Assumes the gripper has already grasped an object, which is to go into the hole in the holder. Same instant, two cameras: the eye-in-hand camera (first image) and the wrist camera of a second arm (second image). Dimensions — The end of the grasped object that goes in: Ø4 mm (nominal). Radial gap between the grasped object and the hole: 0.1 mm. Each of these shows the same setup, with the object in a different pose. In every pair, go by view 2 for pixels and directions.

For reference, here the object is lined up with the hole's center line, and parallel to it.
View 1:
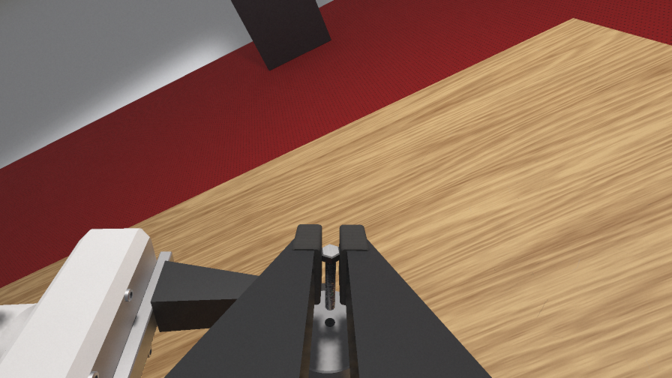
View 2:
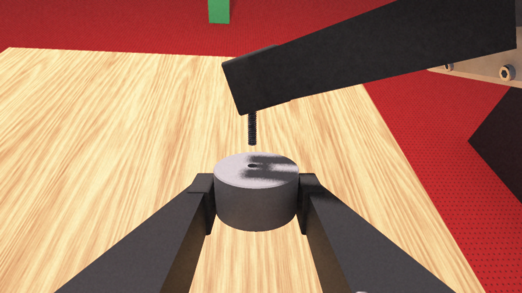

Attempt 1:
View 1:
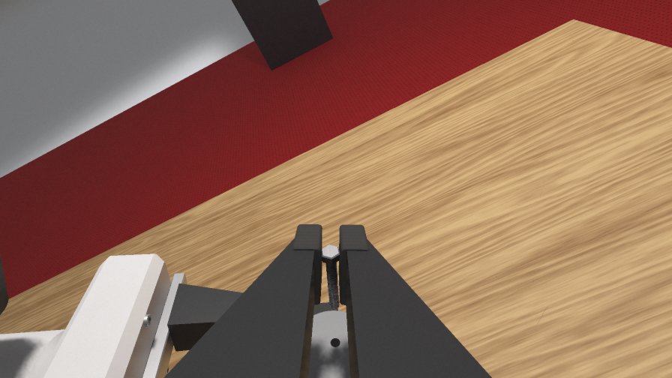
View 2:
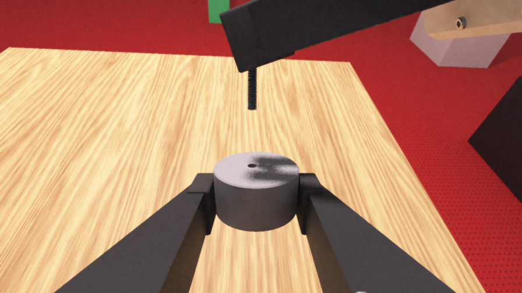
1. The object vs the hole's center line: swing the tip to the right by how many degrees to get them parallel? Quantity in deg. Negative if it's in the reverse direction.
0.6

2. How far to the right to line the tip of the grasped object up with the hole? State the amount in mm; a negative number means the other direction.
0.0

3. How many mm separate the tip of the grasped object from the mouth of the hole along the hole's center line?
25.5 mm

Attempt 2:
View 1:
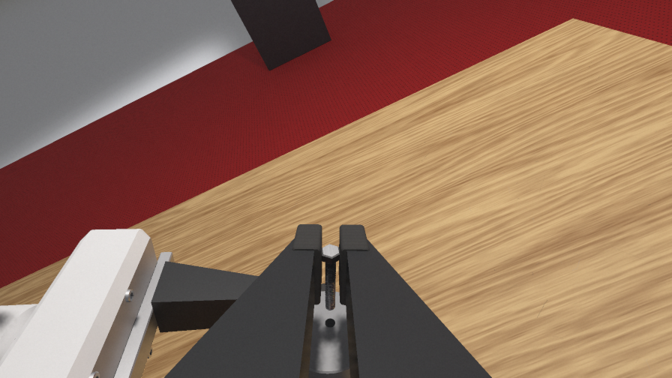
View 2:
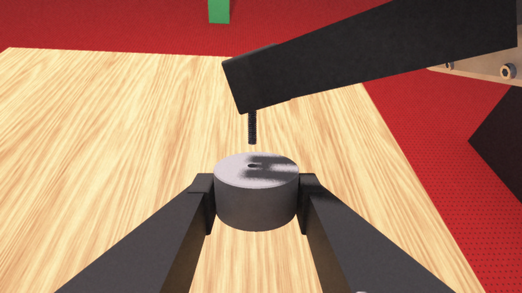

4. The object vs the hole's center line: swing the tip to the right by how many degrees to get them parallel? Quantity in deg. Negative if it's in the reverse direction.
0.1

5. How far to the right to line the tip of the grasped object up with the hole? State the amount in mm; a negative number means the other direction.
0.0

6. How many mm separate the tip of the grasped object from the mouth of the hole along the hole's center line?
10.5 mm

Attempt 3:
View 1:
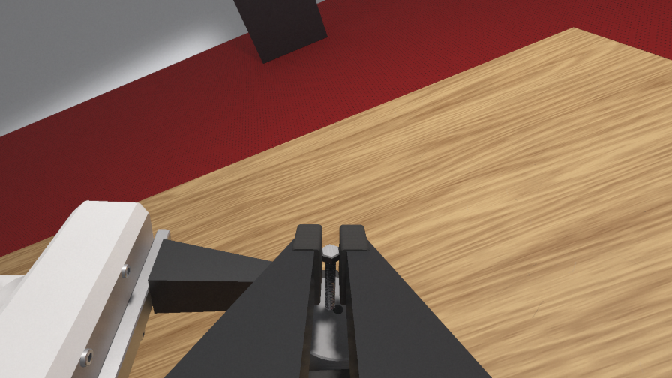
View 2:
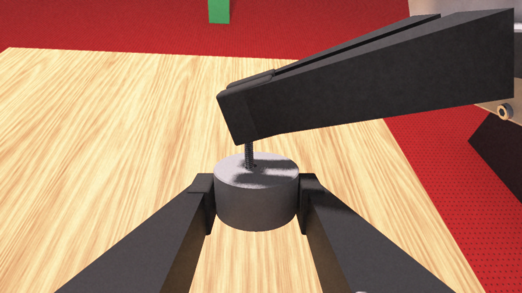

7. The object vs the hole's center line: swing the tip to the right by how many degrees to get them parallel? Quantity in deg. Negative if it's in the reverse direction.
-0.8

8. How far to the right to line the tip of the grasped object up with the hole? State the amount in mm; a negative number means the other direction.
1.3

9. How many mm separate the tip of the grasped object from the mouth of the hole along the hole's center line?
0.3 mm
